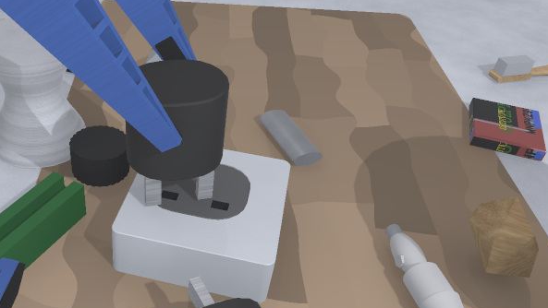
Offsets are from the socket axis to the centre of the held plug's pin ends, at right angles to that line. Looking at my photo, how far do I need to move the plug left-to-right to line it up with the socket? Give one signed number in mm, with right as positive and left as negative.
+11.2 mm

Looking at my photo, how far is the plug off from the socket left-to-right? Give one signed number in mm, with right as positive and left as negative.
-11.2 mm

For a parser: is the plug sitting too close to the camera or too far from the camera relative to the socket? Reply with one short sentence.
It is too close to the camera.

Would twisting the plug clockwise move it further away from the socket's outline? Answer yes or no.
No

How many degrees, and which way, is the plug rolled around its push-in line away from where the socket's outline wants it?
26° counterclockwise.
